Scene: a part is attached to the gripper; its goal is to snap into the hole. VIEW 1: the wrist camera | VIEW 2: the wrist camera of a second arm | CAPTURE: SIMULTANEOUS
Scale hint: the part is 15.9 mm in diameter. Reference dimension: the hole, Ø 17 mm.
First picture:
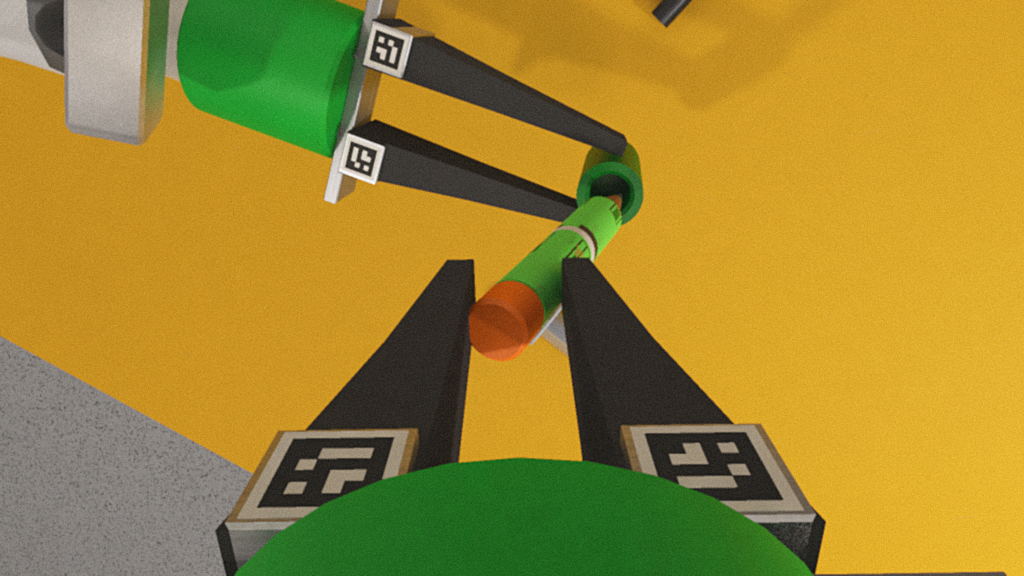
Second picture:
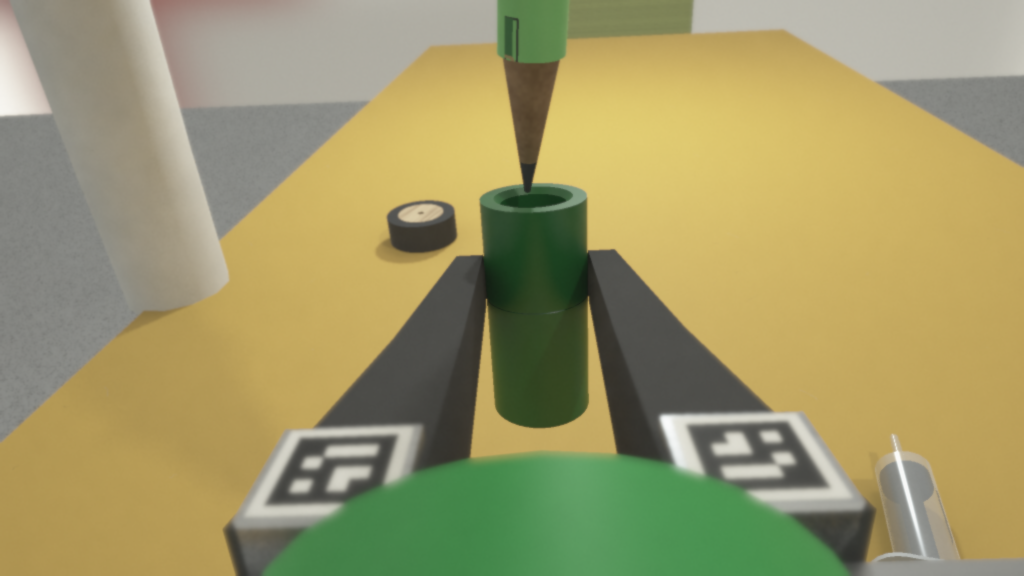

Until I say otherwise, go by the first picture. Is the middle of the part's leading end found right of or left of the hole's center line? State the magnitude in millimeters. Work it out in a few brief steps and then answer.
Leading end at [620, 195], hole at [609, 195]
Gap along the axis ≈ 0.3 mm
Pushed straight in, it lands at [620, 195]
Its miss has a component of 10.6 px right
Scale that way ≈ 2.48 px/mm
Offset = 10.6 / 2.48 = 4.3 mm
So: right, 4.3 mm
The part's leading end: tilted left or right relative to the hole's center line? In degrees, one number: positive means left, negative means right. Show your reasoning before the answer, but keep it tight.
Leading end at [620, 195]
50 mm back along its center line: [589, 229]
If it were straight, that would be at [619, 231]
The difference has a component of 30.7 px left
At about 2.97 px/mm, that's 30.7 / 2.97 = 10.3 mm
Its tail end leans asin(10.3 / 50) = 12° that way, so its leading end points right
So: -12
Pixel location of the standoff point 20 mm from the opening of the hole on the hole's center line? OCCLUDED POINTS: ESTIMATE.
[608, 207]
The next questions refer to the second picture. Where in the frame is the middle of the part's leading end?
[527, 191]
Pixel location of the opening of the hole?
[533, 196]
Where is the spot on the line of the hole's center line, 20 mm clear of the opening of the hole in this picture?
[529, 115]
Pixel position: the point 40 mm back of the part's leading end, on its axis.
[532, 28]
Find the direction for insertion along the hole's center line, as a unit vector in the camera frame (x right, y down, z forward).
[0.05, 0.91, 0.40]
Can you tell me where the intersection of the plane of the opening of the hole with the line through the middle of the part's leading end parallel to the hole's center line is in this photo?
[527, 192]
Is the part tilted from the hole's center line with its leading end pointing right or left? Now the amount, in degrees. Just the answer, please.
left, 4 degrees
